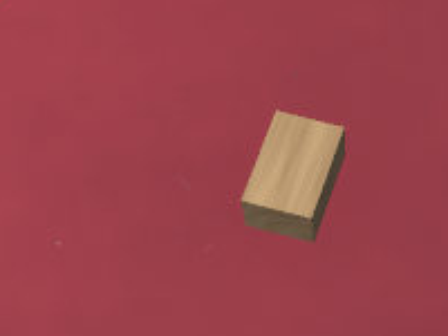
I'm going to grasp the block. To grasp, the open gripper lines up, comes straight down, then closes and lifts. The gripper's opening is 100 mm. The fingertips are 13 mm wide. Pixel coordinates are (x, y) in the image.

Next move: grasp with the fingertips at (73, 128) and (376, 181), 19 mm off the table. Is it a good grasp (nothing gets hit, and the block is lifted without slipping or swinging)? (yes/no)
no
